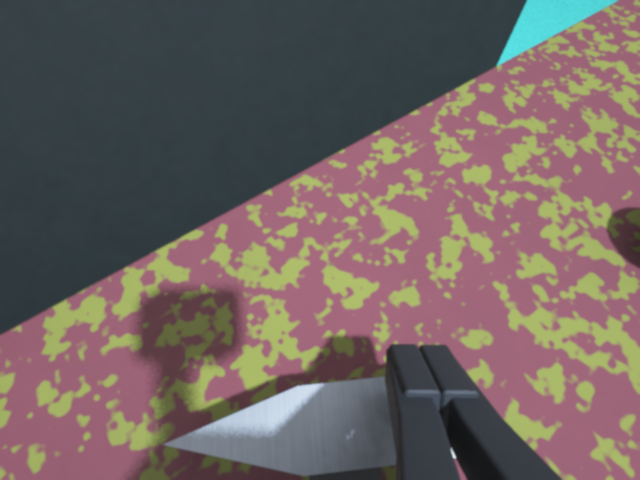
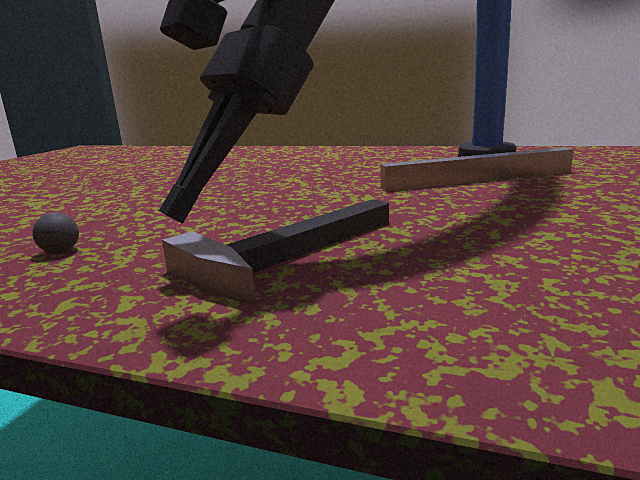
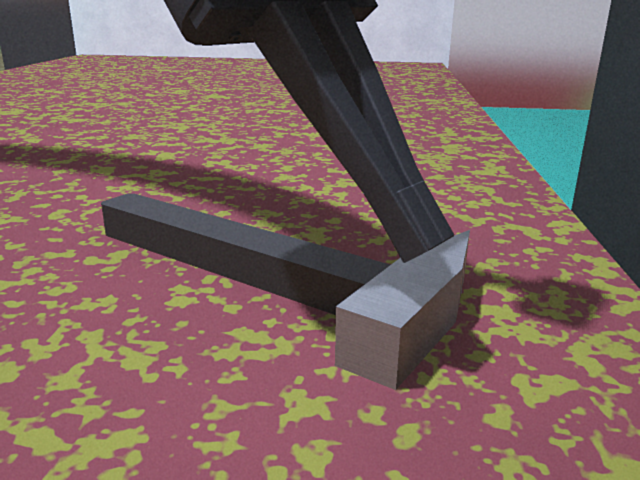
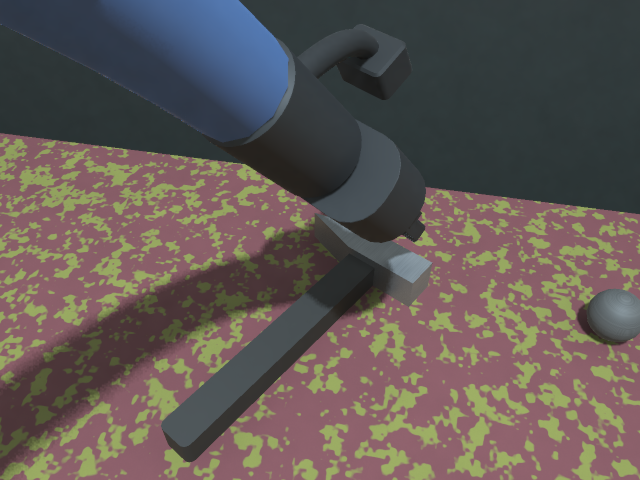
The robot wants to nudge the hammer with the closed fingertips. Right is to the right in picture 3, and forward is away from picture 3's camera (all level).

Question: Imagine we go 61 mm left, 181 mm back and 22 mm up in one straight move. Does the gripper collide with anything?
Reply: No
